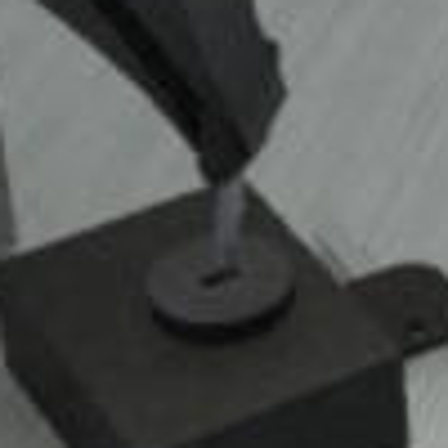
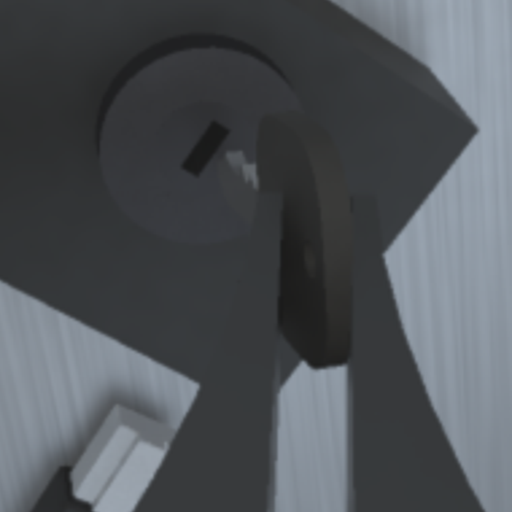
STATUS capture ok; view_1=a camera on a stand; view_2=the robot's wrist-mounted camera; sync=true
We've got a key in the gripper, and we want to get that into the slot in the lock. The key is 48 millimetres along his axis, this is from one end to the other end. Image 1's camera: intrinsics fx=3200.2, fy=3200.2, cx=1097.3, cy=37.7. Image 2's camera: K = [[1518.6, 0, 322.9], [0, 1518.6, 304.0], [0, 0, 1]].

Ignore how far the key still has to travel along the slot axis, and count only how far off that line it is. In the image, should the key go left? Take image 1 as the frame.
Yes
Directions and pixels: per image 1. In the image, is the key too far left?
No
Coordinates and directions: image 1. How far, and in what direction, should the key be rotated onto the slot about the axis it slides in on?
37.2 degrees clockwise
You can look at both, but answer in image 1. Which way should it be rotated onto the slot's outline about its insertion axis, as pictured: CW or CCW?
CW
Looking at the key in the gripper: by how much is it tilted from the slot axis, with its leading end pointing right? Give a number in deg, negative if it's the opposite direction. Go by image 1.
-9.5
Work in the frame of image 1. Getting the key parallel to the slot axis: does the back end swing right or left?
Left
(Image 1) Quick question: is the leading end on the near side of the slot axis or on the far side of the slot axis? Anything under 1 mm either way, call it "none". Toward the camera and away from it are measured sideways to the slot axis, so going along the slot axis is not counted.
Near side
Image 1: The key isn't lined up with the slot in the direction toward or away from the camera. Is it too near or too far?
Too near
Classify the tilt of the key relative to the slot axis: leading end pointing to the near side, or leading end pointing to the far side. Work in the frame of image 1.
Near side
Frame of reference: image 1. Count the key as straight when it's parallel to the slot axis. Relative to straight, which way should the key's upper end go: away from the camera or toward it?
Its upper end should go toward the camera.
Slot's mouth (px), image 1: (219, 277)
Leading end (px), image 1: (225, 271)
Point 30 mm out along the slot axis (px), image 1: (205, 151)
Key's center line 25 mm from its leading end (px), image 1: (235, 157)
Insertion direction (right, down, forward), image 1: [-0.07, 0.82, 0.57]
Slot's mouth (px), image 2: (205, 148)
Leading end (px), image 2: (225, 167)
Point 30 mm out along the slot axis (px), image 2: (243, 249)
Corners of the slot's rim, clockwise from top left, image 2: (213, 119), (230, 130), (197, 177), (179, 167)
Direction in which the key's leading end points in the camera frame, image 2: [-0.29, -0.30, 0.91]
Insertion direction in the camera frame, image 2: [-0.21, -0.46, 0.86]
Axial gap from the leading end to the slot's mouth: 3.1 mm
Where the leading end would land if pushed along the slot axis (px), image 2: (222, 158)
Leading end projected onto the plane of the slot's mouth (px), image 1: (226, 284)
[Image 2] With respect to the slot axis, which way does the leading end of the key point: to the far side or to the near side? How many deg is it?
Far side, 7.7 degrees
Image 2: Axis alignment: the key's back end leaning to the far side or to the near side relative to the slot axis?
Near side
